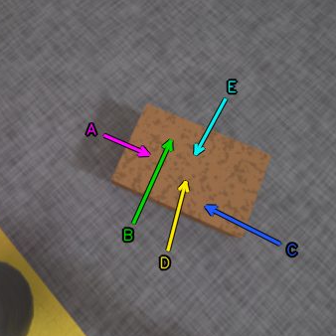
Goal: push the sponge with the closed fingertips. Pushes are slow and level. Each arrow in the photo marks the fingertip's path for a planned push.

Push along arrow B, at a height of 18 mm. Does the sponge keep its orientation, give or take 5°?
No.
